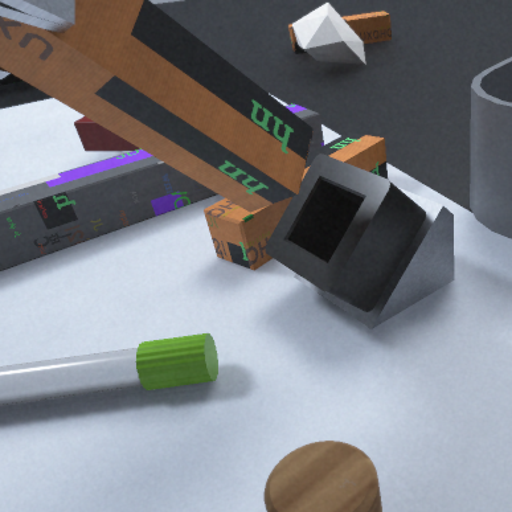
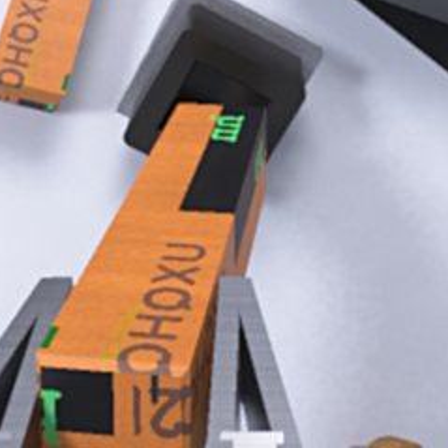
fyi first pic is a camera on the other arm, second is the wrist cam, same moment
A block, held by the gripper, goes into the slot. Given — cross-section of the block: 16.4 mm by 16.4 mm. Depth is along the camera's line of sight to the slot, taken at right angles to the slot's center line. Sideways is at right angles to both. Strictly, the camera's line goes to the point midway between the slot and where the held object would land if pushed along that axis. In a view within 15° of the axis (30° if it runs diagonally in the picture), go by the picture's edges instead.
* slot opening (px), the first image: (323, 218)
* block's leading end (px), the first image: (283, 173)
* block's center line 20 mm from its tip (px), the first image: (205, 120)
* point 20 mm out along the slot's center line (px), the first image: (263, 180)
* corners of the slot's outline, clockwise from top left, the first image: (319, 178), (363, 197), (326, 262), (286, 238)
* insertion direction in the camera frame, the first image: [0.58, 0.29, 0.76]
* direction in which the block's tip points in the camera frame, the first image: [0.66, 0.34, 0.67]
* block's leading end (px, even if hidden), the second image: (223, 145)
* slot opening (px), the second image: (214, 116)
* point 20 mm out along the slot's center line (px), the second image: (206, 166)
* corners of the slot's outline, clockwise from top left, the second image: (197, 62), (271, 101), (230, 169), (157, 131)
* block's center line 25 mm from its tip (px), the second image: (197, 213)
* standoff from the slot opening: 17 mm
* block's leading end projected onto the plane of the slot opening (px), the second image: (227, 105)
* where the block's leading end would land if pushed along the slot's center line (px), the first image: (333, 207)

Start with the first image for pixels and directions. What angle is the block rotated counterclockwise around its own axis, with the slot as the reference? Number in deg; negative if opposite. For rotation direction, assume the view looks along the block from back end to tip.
29

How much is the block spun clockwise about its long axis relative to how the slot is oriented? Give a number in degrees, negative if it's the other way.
-29

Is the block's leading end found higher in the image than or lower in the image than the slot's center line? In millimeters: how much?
4 mm higher

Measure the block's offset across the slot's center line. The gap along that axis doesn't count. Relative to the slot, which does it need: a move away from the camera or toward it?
away

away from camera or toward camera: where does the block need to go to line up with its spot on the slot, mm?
away from camera, 1 mm

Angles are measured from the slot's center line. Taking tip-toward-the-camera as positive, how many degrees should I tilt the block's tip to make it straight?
-7 degrees
